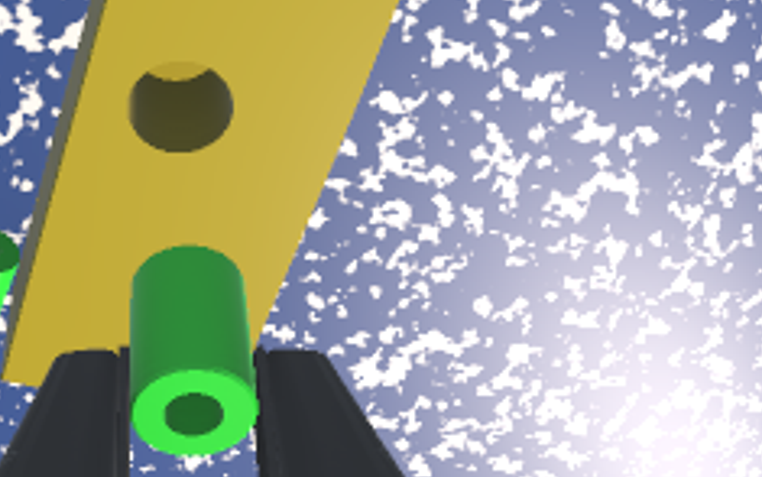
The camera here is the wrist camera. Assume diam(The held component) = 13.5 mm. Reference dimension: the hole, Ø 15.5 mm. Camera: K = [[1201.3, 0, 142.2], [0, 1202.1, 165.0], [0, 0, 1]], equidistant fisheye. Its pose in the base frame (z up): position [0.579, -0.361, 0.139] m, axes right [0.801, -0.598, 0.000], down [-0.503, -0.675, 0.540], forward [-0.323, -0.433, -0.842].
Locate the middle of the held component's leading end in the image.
(187, 291)
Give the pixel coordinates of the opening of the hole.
(180, 108)
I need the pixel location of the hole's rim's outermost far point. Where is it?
(182, 153)
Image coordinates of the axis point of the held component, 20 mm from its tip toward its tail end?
(193, 410)
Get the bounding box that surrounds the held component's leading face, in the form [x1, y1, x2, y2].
[131, 245, 244, 334]
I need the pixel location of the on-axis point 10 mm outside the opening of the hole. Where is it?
(182, 144)
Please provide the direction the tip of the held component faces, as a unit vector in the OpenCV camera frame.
[0.00, -0.54, 0.84]
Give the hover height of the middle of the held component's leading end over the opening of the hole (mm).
42 mm
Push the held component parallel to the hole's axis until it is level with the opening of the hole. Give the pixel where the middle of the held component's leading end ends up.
(178, 112)
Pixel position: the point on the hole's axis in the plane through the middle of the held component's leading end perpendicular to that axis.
(189, 285)
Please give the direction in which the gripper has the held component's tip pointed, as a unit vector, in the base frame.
[0.00, 0.00, -1.00]
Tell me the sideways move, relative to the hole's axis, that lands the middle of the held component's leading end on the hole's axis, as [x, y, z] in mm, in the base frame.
[0.6, 0.5, 0.0]
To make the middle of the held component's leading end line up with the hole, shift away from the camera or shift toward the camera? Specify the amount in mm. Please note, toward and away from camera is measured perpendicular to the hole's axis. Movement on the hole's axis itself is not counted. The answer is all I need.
Toward, 1 mm
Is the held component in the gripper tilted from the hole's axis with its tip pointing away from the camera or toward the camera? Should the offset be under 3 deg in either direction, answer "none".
none
